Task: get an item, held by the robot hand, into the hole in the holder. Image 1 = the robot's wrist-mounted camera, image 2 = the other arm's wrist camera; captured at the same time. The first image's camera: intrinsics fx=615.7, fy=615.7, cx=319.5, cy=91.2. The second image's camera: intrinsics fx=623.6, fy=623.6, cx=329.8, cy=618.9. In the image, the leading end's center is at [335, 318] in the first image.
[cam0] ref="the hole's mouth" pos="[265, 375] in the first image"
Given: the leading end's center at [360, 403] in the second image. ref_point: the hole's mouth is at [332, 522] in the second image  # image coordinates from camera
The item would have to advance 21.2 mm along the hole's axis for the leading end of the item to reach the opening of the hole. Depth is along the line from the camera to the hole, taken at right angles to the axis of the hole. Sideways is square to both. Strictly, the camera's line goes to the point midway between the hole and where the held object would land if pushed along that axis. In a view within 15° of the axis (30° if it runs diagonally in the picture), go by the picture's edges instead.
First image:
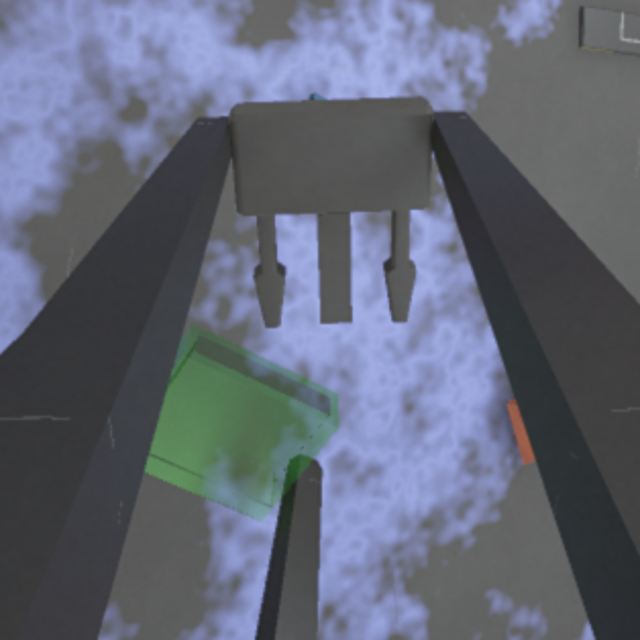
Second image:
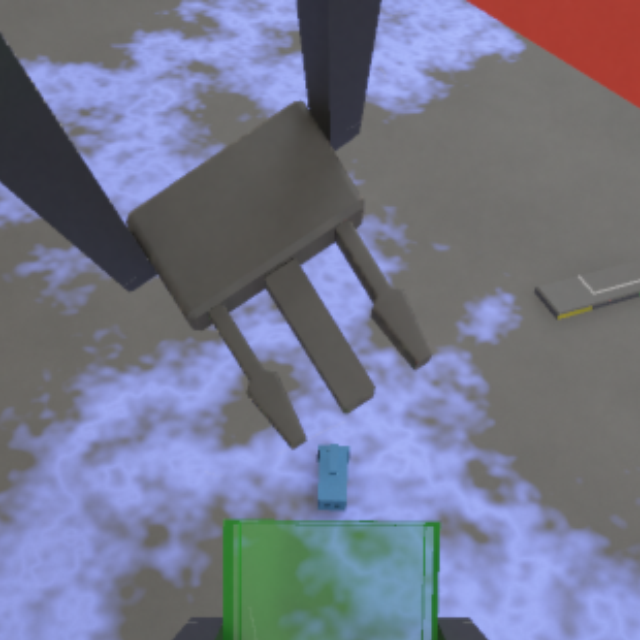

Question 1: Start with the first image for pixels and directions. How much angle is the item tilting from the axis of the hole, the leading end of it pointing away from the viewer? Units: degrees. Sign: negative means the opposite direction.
+16

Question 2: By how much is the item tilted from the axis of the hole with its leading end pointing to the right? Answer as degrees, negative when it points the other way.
+30

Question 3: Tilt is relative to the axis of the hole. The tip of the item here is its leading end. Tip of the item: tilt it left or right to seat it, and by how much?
Left by 30°

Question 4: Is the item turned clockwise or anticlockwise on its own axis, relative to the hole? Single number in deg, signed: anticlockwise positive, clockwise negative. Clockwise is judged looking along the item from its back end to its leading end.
+2

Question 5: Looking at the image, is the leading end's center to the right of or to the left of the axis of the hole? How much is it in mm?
4.5 mm right

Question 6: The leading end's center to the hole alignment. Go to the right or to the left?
left
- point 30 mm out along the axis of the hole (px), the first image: [338, 276]
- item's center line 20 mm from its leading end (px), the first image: [333, 236]
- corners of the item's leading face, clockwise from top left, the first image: [265, 313], [404, 308], [407, 322], [264, 328]
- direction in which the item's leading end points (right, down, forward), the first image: [0.03, 0.93, 0.36]
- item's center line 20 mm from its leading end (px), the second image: [300, 305]
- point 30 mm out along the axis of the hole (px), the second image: [334, 353]
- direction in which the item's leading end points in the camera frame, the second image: [0.54, 0.84, 0.05]
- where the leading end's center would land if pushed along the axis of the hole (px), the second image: [358, 523]
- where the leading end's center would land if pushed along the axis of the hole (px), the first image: [284, 385]
